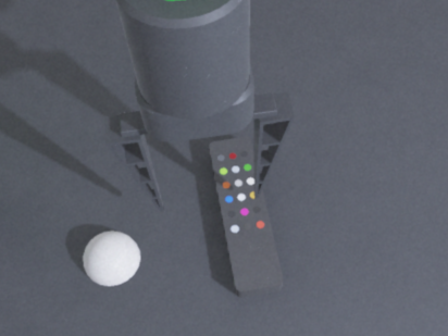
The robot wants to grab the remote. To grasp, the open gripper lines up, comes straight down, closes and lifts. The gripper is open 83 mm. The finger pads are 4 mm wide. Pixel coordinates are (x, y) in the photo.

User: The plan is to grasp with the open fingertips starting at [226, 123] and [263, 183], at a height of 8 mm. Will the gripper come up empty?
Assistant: Yes
